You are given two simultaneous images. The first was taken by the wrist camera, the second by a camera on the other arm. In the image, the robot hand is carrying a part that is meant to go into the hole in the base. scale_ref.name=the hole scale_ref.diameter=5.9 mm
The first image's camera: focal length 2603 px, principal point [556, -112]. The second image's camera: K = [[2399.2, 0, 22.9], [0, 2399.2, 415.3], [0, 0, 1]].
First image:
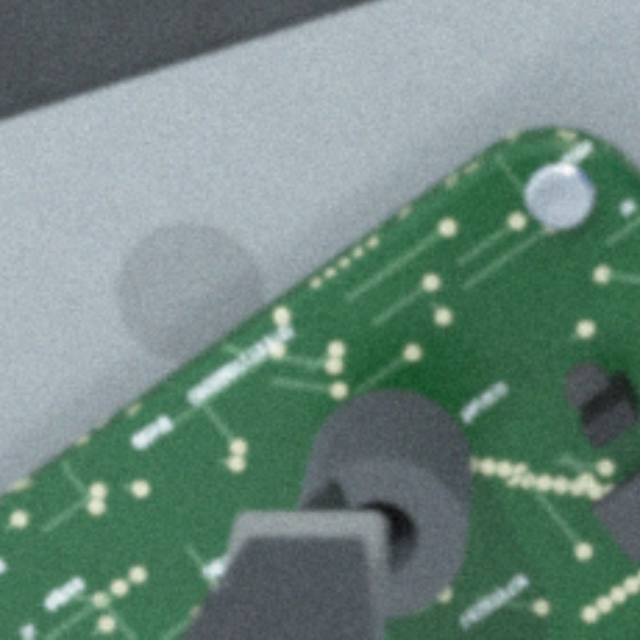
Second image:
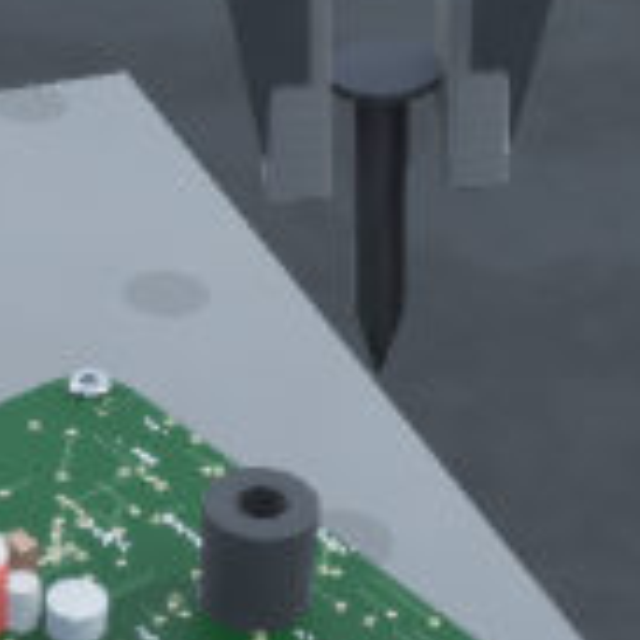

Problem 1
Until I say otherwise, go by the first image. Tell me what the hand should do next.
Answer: Tilt the part's tail end 5° towards the camera, pivoting on its tip. Shift the part 4.0 mm right and 11.0 mm away from the camera. Then push it straight in.

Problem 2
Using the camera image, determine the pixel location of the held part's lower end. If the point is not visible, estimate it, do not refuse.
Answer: [332, 483]

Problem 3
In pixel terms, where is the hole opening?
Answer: [379, 538]

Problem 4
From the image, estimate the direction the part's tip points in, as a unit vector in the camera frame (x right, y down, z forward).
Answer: [0.00, -0.27, 0.96]

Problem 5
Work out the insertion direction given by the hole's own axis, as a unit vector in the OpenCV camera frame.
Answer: [0.00, -0.19, 0.98]

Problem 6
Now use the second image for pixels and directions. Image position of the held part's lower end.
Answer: [378, 369]

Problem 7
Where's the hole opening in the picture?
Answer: [261, 502]

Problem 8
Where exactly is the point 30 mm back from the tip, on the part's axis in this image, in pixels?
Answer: [381, 122]

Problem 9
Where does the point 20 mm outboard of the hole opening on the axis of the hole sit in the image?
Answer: [274, 352]

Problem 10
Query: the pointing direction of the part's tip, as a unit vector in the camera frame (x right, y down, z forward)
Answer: [0.08, 0.81, 0.58]

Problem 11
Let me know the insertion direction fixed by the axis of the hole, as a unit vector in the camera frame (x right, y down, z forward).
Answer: [-0.01, 0.81, 0.58]

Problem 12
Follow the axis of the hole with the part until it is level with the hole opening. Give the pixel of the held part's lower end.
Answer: [364, 491]

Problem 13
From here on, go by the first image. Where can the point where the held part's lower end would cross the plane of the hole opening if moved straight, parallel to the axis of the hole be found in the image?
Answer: [351, 391]

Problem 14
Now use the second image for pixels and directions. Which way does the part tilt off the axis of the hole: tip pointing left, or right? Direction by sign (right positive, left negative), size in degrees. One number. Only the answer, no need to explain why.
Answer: 5

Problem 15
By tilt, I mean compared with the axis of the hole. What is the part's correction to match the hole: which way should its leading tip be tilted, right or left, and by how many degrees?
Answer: Left, 5 degrees
